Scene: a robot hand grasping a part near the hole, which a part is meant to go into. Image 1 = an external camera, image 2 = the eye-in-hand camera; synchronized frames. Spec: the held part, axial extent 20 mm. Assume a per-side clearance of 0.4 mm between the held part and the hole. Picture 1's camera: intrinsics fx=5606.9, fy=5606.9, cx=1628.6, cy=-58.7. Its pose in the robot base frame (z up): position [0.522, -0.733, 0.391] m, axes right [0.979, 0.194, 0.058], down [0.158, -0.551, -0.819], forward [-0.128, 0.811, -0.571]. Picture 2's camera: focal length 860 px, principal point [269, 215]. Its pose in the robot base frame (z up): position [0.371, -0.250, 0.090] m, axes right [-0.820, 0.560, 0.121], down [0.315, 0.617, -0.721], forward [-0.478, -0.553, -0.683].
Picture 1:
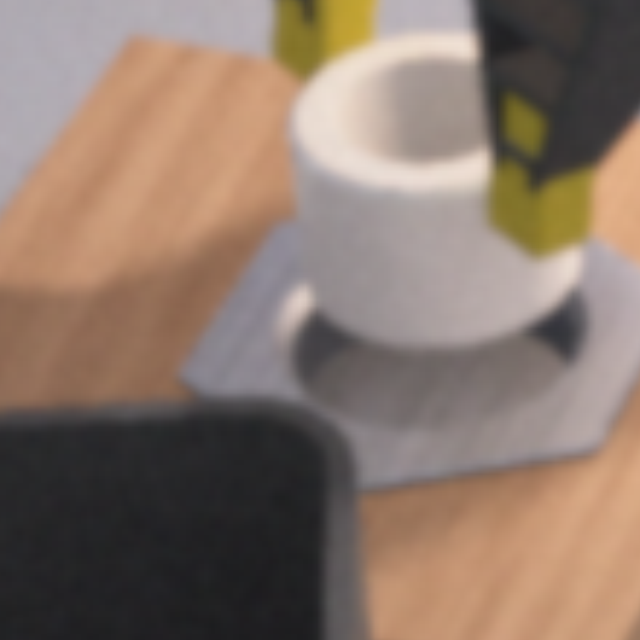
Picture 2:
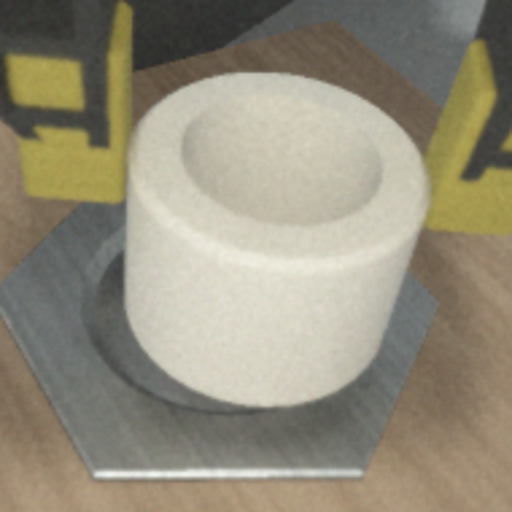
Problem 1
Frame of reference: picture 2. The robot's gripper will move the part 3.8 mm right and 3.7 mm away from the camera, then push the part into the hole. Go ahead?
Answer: No. That move goes the wrong way. Shift the part 3.8 mm left and 3.7 mm away from the camera. Then slide it straight in.
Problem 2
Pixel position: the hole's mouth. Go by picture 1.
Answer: [432, 331]
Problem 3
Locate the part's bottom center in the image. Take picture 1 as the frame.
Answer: [442, 262]
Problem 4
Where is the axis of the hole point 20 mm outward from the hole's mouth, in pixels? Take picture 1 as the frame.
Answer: [420, 179]
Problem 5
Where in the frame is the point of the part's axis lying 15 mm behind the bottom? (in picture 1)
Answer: [432, 147]
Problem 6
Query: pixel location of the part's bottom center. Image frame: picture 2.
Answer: [257, 295]
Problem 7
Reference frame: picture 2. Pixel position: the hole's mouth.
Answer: [223, 295]
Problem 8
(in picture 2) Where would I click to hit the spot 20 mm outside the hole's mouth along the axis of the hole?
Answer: [240, 164]
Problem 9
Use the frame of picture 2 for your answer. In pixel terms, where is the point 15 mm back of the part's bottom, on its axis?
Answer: [275, 193]
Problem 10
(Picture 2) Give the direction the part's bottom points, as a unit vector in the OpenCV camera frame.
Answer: [-0.13, 0.72, 0.68]
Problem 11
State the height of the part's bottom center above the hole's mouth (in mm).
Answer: 5.1 mm
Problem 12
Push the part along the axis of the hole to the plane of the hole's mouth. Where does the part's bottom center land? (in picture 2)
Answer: [252, 324]
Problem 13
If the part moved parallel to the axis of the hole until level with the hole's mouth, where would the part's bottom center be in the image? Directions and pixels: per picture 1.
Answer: [445, 300]
